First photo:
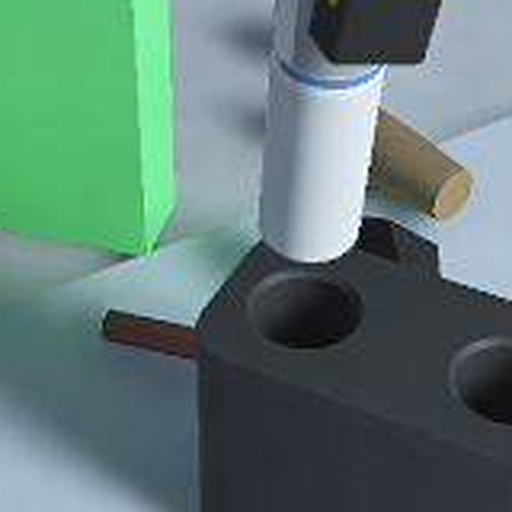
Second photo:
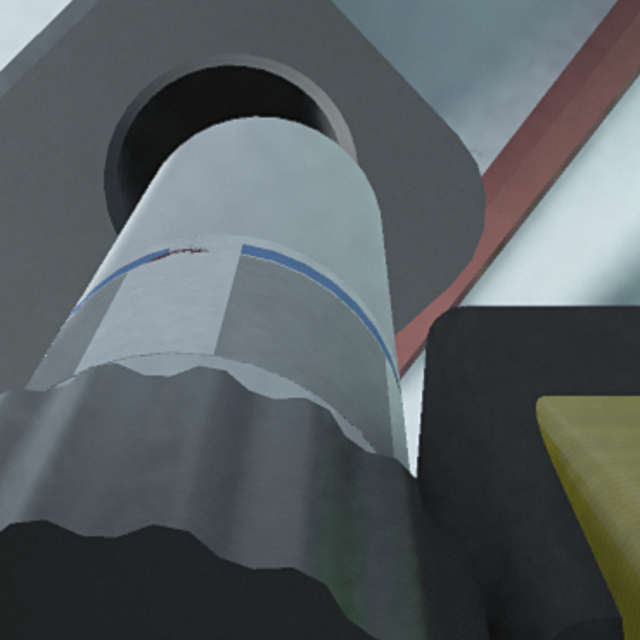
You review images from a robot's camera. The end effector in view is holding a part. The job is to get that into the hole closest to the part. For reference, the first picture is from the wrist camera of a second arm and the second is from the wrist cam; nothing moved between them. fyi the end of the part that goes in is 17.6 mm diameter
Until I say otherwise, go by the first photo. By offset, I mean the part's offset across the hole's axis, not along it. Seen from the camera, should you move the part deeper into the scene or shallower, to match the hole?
Shallower

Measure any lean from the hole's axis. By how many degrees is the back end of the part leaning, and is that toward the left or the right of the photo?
3°, toward the right.

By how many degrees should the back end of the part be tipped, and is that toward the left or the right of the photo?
3°, toward the left.

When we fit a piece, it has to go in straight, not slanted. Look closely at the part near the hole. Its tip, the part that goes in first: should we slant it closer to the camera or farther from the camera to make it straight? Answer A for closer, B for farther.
A

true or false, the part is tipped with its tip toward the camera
false
